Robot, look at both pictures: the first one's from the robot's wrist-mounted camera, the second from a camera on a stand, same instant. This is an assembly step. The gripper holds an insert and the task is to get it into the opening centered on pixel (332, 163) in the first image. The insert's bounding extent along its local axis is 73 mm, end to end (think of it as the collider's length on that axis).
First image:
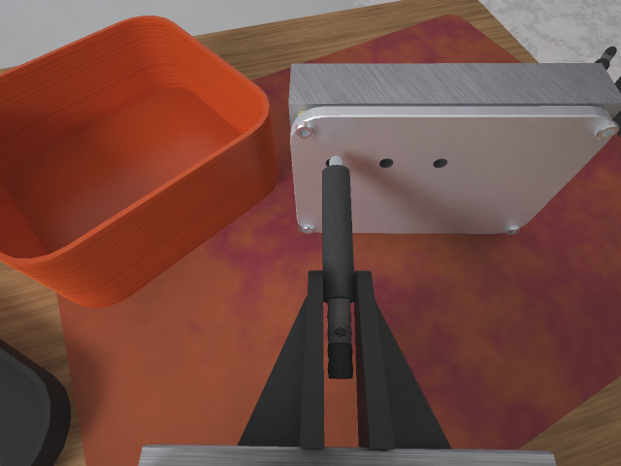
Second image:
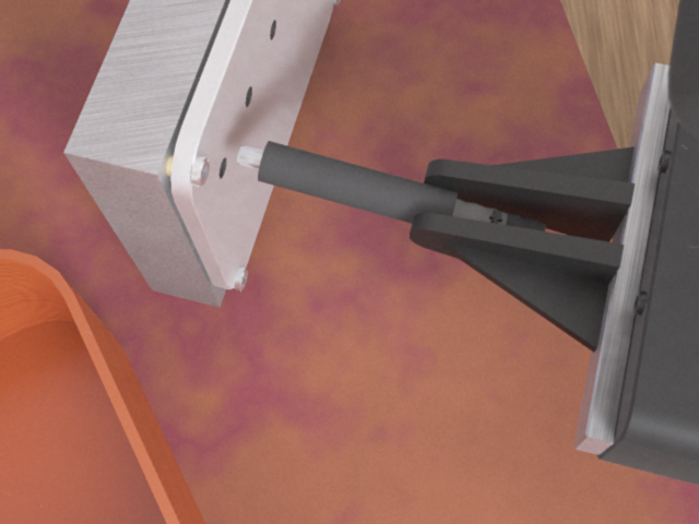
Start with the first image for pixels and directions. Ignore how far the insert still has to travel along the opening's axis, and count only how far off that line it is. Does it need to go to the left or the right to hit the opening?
left
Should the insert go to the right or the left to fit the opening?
It should go to the left.
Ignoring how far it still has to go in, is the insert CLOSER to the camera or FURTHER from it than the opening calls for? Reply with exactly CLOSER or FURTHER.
CLOSER
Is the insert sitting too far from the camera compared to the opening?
No
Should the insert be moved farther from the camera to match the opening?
Yes
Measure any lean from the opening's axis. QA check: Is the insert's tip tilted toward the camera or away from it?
The tip is tilted 6° toward the camera.
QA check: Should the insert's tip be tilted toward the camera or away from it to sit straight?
The tip should be tilted 6° away from the camera.
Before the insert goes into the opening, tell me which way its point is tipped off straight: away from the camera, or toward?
Toward
